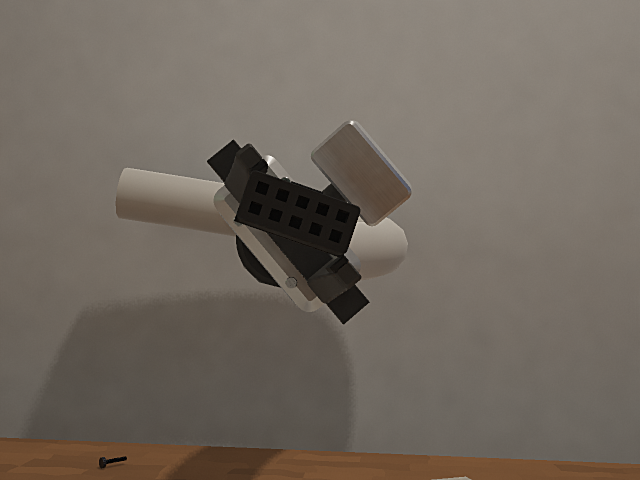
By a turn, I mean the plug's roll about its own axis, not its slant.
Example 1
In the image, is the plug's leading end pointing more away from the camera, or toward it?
Toward

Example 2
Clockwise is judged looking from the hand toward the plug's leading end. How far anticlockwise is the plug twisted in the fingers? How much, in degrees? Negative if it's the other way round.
-31
